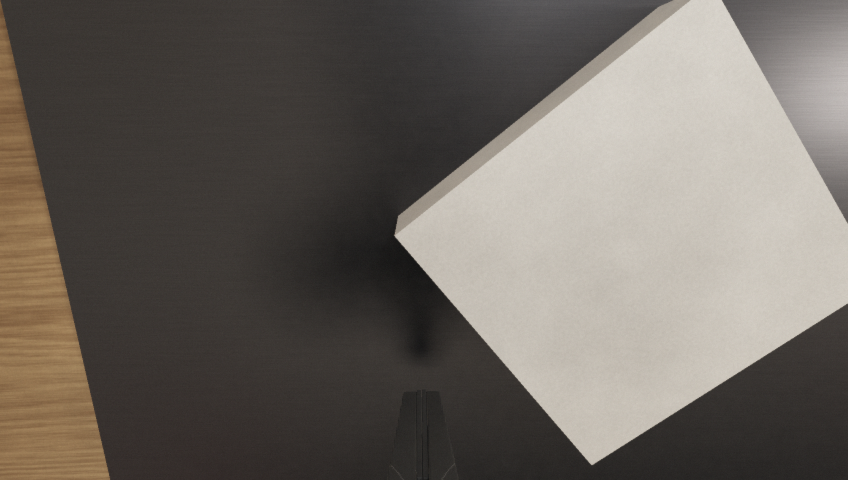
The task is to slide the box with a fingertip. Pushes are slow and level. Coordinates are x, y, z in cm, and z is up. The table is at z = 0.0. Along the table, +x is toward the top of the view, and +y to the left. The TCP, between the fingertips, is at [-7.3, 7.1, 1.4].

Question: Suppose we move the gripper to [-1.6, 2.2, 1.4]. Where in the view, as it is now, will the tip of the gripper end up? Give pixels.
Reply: [597, 219]

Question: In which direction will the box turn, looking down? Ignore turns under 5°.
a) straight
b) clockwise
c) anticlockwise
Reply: b

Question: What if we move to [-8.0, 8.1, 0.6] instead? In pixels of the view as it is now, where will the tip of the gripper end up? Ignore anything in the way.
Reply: [389, 402]

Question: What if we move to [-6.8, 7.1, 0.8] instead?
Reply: [421, 372]

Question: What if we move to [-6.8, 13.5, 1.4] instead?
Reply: [210, 385]
